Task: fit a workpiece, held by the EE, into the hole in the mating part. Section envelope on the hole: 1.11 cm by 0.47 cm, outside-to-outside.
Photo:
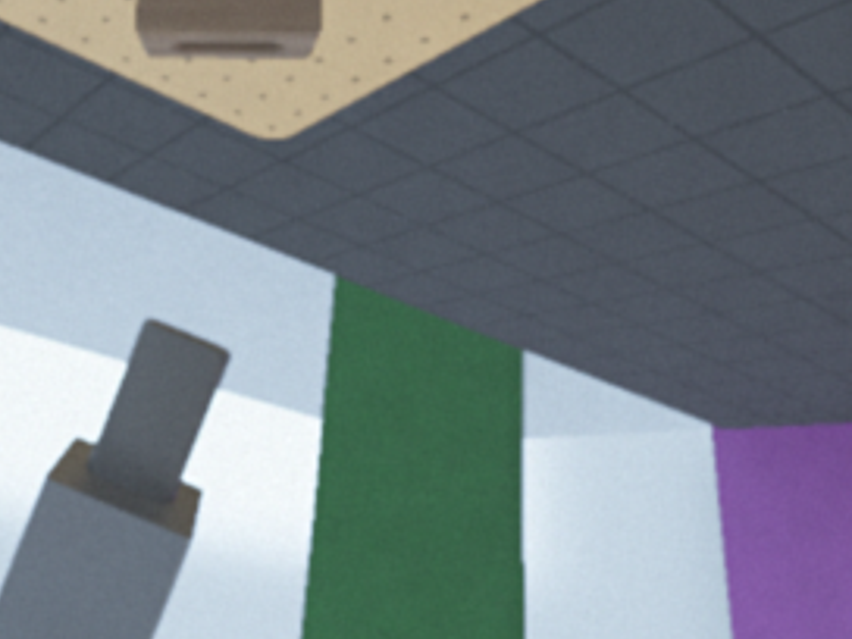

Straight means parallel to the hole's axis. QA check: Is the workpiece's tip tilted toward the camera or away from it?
The tip is tilted 5.4° toward the camera.

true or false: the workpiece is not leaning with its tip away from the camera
true

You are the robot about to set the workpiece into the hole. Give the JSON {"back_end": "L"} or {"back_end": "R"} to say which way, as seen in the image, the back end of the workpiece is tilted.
{"back_end": "L"}

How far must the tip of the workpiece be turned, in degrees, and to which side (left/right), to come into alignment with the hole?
21.2 degrees, left

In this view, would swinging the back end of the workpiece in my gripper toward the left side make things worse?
Yes

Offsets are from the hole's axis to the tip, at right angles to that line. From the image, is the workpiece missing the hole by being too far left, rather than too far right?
Yes
